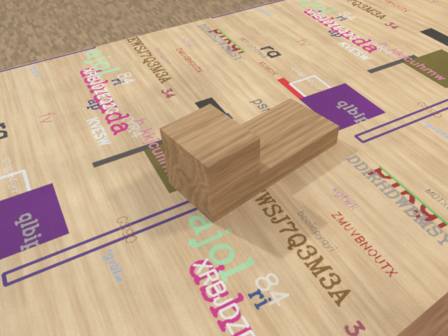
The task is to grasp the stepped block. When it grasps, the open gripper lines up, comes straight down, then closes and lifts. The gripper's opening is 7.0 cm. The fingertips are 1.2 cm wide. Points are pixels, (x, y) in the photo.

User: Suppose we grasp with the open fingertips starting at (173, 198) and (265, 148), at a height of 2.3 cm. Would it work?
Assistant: Yes.
